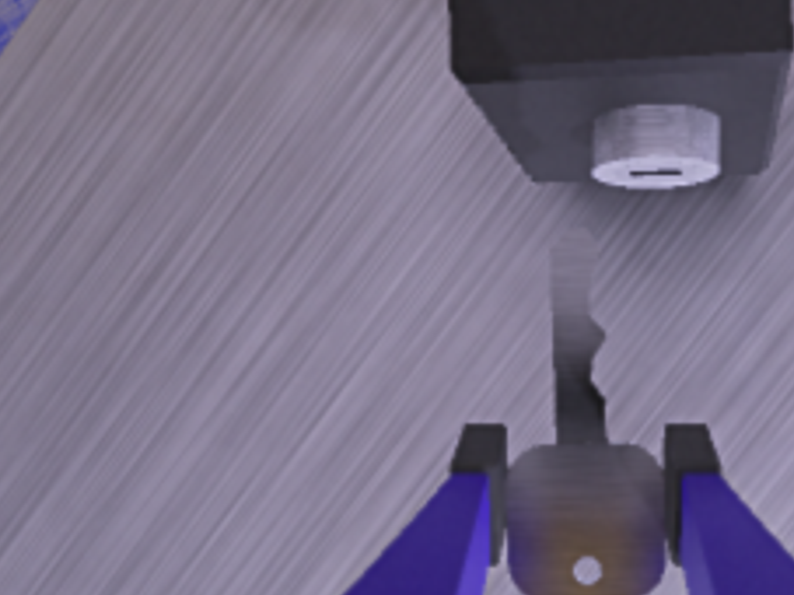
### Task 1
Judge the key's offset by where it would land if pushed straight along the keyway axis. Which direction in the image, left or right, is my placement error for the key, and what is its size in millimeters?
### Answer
Left, 12.5 mm

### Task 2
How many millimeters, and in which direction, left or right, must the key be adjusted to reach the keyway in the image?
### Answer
12.5 mm, right

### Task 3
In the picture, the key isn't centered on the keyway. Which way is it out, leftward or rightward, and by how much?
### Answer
Leftward, 12.5 mm

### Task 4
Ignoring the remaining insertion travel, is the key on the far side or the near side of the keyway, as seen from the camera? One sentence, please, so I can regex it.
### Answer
It is on the near side.

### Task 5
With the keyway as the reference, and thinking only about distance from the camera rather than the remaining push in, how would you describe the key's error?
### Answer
Closer to the camera than the target

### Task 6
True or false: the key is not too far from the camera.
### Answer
True
